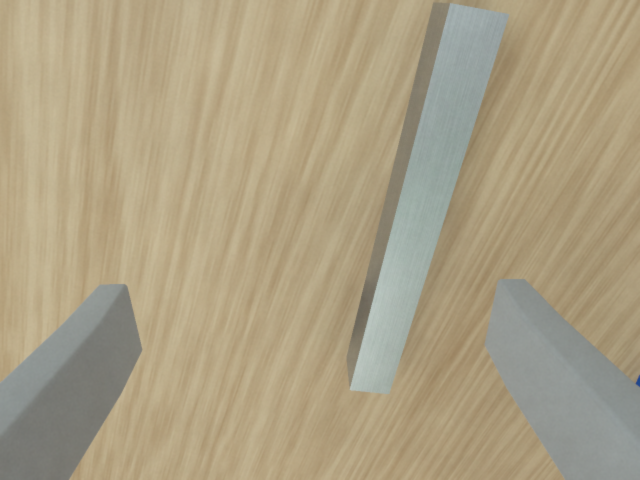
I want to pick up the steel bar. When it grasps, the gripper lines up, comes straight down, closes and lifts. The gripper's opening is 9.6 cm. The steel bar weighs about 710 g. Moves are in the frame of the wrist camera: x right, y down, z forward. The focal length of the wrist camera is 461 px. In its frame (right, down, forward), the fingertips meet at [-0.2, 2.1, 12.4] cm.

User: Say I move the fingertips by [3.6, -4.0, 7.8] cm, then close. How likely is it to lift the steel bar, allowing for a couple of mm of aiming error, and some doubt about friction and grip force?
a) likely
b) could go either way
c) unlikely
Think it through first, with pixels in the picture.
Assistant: Open fingertips: [289, 197] and [507, 194]
Their height above the table: 1.0 cm
Way in: clear.
The fingers overlap it by 1.5 cm from their tips.
Width at the pads: 2.2 cm
Once gripped, the pads press on it about 5° from head-on.
Weight: about 710 g
Center of mass: [407, 227], 1.5 cm horizontally from the middle of where it's gripped
The pads can hold that.
Answer: a

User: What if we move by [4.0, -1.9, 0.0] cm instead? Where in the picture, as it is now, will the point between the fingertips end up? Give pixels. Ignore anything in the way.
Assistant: [460, 245]

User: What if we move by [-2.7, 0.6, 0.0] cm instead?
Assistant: [213, 337]
